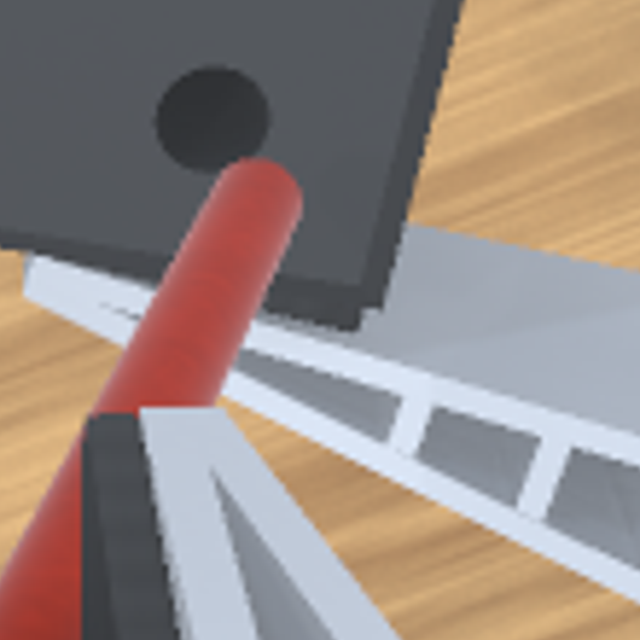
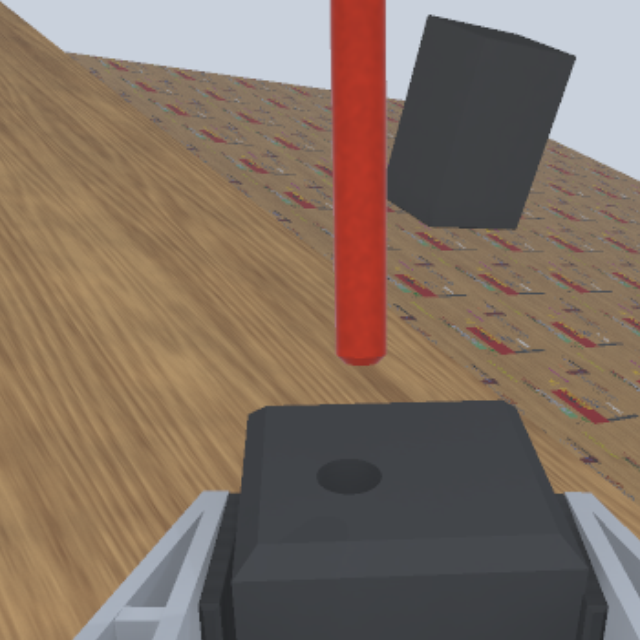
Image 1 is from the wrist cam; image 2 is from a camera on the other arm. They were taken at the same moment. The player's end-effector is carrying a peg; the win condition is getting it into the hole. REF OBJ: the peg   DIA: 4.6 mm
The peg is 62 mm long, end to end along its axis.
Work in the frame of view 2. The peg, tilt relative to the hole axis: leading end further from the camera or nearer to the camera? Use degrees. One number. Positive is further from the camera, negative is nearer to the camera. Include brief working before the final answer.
If it were straight, the peg would be seen about 64° from end-on
It's seen about 81° from end-on
Its tail end leans 81 - 64 = 17° further from the camera, so its leading end points nearer to the camera
Answer: -17
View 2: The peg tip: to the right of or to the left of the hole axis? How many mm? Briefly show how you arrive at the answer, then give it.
Leading end at (361, 362), hole at (349, 476)
Gap along the axis ≈ 12.6 mm
Pushed straight in, it lands at (360, 481)
Its miss has a component of 11.6 px to the right
Scale that way ≈ 10.34 px/mm
Offset = 11.6 / 10.34 = 1.1 mm
Answer: Right, 1.1 mm
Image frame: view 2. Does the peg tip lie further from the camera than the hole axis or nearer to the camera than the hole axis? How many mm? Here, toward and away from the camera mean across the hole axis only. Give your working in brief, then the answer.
View 2: leading end at (361, 362), hole at (349, 476)
View 1: leading end at (259, 195), hole at (212, 120)
Let g be the gap along the axis, d the offset away from view 2's camera, and s the offset to the right in view 2
s ≈ 1.1 mm
In view 2 it looks 10.1 mm out along the axis: 0.84 g + 0.55 d = 10.1
In view 1 it looks 1.3 mm across the axis (right is positive): -0.87 d + 0.49 s = 1.3
Solving: g = 12.6 mm, d = -0.9 mm
Answer: Nearer, 0.9 mm
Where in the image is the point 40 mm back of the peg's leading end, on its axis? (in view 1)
(86, 542)
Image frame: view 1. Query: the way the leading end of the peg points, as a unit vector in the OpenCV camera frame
[0.29, -0.31, 0.90]
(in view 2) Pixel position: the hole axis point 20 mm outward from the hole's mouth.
(348, 280)
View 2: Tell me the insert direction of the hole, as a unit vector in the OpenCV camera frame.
[-0.01, 0.87, 0.50]
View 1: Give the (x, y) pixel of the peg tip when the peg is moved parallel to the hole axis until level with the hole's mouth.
(234, 105)
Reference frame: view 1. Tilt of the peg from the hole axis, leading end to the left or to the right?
Right
